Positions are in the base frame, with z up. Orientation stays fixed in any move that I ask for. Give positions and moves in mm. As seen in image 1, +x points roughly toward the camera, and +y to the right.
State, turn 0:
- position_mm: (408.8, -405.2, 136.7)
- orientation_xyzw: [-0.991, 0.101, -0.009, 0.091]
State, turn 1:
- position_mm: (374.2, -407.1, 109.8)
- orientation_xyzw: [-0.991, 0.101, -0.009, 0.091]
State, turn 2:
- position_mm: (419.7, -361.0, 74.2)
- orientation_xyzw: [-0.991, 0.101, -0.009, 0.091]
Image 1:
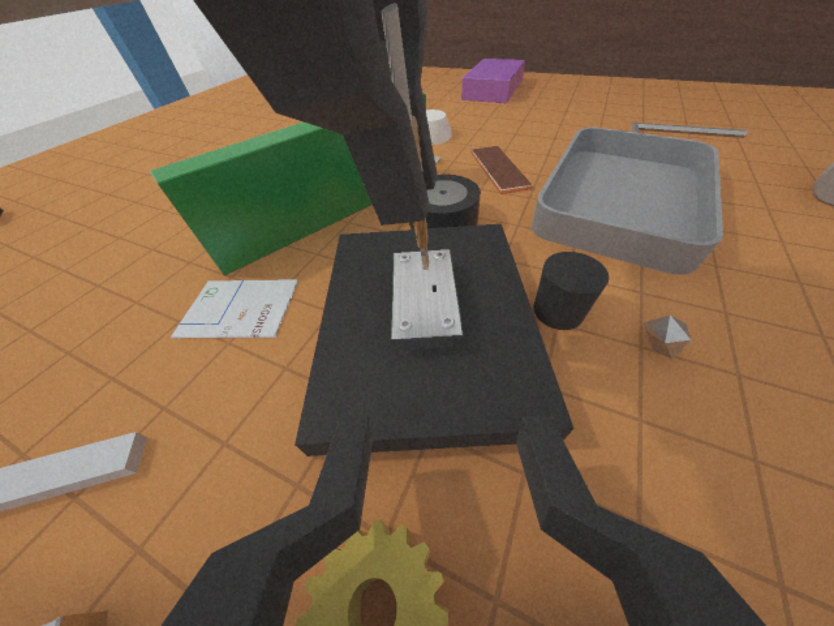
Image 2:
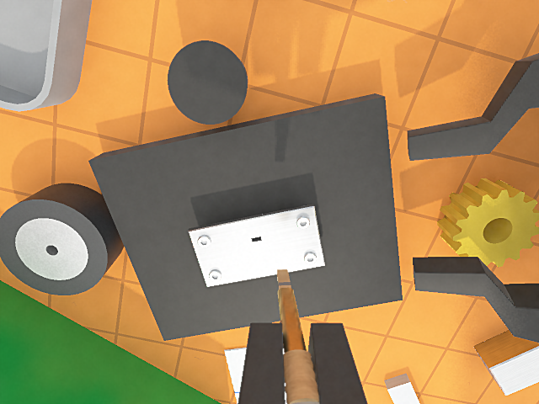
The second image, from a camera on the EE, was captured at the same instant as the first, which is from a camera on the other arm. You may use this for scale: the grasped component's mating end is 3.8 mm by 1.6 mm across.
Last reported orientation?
[-0.991, 0.101, -0.009, 0.091]
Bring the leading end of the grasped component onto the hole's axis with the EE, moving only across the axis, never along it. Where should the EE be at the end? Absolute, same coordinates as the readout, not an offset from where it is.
(410.5, -358.0, 74.2)
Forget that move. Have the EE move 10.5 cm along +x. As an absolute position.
(524.7, -361.0, 74.2)
